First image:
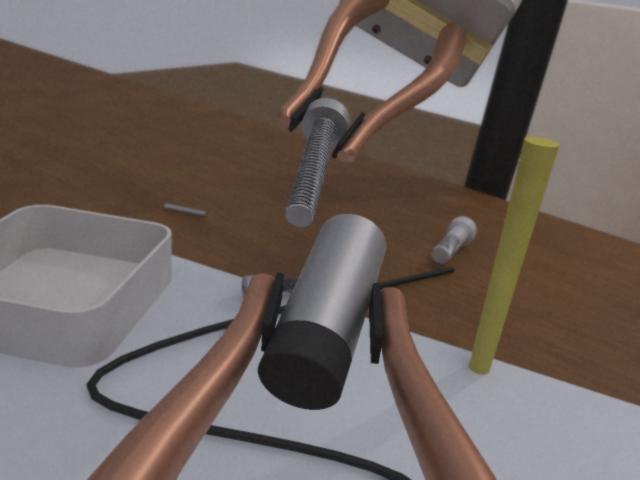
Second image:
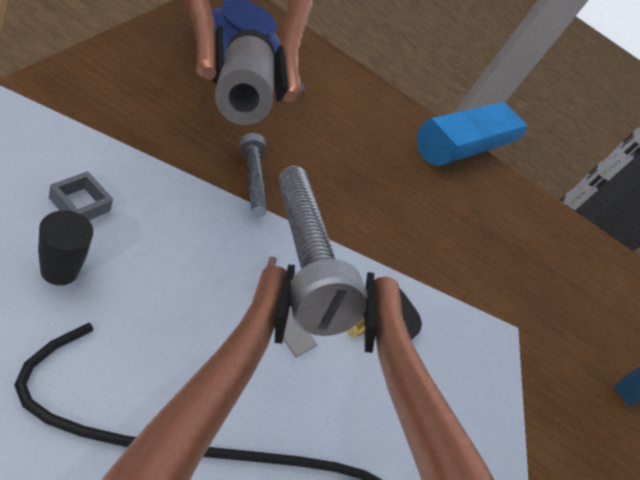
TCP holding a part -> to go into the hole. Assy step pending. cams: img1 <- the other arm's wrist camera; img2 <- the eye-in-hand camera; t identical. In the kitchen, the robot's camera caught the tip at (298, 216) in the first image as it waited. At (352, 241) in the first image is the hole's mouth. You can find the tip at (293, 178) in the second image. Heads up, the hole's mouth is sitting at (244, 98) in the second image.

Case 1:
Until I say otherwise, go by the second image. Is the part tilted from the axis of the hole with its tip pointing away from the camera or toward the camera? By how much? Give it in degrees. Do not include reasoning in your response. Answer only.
0.6° toward
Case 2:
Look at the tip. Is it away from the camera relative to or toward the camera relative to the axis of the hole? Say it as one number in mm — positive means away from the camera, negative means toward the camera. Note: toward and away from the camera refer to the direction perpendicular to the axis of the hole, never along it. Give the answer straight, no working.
18.6
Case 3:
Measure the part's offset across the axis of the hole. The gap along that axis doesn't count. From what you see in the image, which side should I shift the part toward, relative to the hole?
The left
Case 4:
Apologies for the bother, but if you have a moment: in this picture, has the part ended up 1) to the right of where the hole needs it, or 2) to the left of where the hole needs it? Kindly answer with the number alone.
1
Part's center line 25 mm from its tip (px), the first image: (311, 173)
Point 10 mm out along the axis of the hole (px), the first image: (360, 220)
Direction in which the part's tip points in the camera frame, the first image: [-0.16, 0.66, -0.73]
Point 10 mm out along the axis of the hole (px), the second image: (242, 109)
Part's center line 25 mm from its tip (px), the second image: (305, 219)
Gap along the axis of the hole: 20.8 mm
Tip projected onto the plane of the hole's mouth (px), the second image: (292, 151)
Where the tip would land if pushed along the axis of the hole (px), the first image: (278, 255)
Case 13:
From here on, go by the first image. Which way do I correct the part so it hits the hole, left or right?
right
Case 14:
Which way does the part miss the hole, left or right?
left
